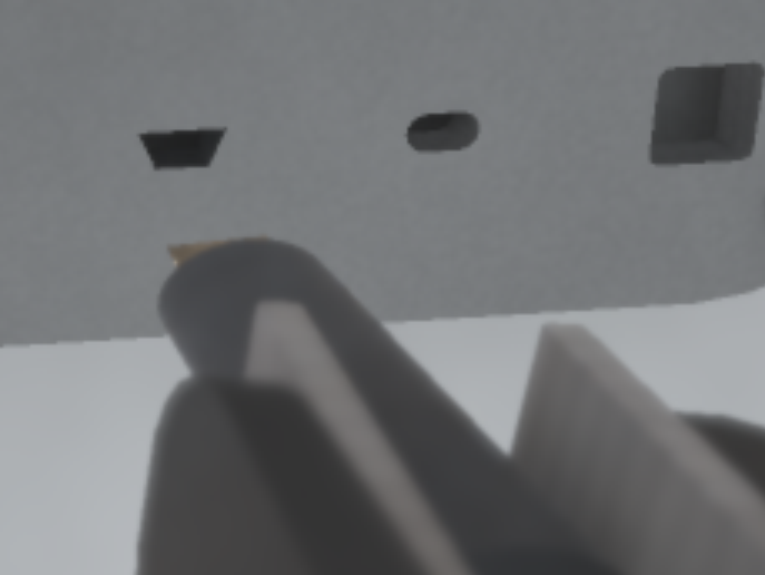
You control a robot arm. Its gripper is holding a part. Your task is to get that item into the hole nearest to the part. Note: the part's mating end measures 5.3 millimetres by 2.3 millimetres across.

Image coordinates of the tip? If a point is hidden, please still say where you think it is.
(216, 260)
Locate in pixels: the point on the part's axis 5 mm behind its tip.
(247, 301)
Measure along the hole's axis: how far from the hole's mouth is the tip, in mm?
15.8 mm
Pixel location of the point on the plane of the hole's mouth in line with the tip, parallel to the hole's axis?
(149, 153)
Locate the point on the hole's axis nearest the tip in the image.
(257, 255)
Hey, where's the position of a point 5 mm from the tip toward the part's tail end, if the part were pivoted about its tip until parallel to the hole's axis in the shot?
(244, 305)
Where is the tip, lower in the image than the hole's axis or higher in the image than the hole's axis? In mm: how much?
0.3 mm lower
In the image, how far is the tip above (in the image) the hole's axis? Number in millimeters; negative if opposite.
-0.3
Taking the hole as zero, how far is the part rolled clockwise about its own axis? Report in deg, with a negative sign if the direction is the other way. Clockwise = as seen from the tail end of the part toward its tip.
-2
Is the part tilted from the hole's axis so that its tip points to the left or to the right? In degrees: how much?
1° left
